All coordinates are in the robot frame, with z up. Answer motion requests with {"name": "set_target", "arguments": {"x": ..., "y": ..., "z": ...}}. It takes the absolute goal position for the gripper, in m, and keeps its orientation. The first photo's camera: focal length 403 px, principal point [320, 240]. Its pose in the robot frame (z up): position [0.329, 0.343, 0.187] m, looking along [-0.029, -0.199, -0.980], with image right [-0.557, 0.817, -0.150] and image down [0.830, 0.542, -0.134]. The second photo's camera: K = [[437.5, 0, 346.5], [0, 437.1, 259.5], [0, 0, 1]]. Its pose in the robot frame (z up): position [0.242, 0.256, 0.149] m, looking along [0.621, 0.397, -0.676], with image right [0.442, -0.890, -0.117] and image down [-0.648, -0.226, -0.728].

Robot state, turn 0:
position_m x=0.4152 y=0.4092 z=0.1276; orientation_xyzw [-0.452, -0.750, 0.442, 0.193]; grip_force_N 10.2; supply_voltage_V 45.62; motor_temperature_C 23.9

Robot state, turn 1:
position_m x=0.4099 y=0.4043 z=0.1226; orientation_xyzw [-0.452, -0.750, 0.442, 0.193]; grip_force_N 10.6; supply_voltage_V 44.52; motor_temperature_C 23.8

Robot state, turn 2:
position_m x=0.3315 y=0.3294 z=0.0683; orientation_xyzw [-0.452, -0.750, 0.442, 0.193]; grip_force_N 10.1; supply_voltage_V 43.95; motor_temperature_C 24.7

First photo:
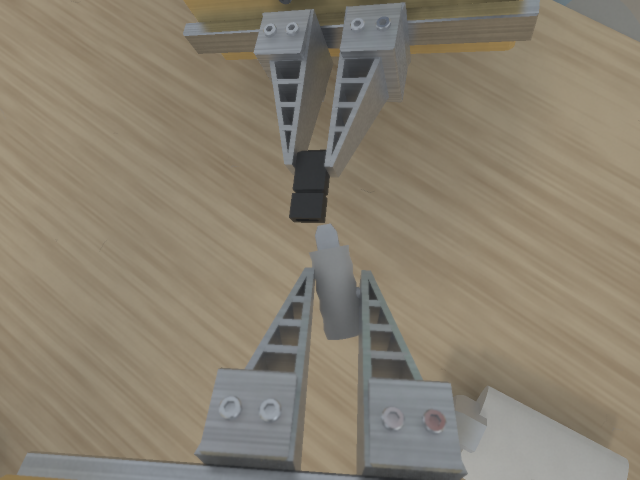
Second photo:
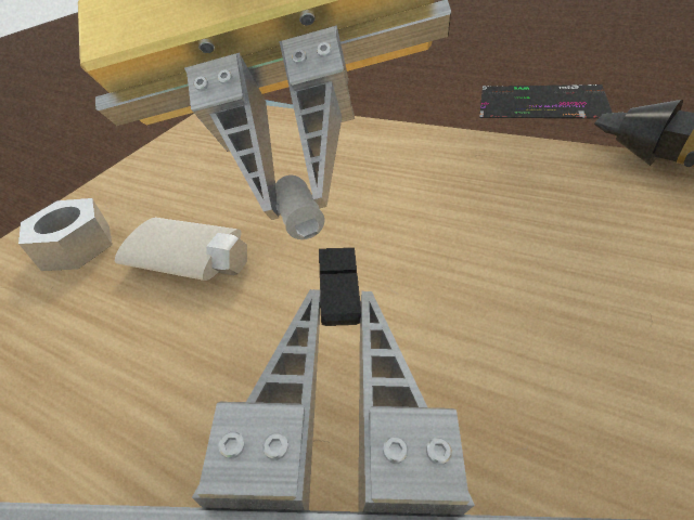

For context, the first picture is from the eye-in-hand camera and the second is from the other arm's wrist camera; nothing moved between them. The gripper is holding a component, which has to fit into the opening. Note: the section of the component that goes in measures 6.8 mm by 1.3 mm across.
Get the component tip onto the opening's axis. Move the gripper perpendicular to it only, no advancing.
{"name": "set_target", "arguments": {"x": 0.3355, "y": 0.3241, "z": 0.0622}}
